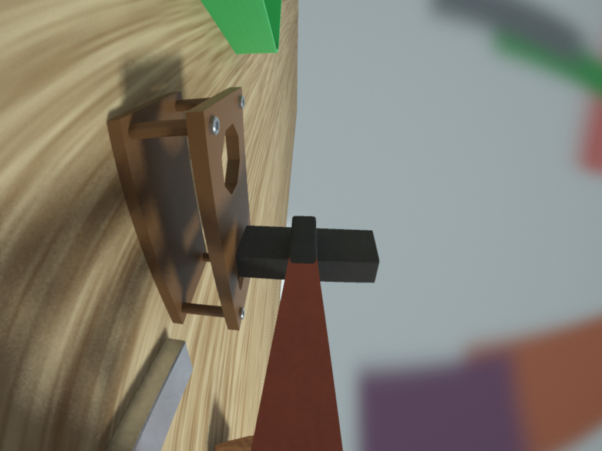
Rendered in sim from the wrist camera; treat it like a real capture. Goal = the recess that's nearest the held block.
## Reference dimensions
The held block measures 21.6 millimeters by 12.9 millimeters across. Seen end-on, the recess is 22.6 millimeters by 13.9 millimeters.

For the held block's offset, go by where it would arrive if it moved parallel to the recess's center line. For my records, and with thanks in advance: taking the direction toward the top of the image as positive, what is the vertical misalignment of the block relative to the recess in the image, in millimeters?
+3.9 mm
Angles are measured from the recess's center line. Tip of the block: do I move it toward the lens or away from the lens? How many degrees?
Toward the lens, 2.2°
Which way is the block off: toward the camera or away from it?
Toward the camera, 4.6 mm.
